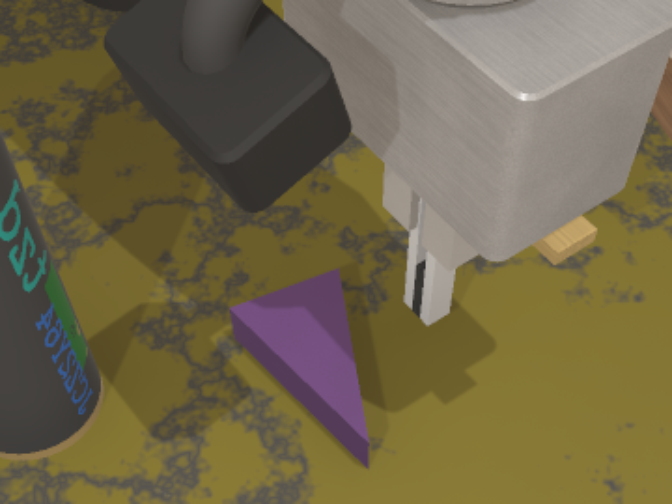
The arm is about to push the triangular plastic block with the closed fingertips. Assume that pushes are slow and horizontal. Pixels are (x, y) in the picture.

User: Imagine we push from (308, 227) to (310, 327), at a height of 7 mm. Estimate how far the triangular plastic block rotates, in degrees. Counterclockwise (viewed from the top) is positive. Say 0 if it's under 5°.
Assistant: 0

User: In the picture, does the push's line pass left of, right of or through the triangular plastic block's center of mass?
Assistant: Through it

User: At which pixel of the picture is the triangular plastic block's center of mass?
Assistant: (311, 351)

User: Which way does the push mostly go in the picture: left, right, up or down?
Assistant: down
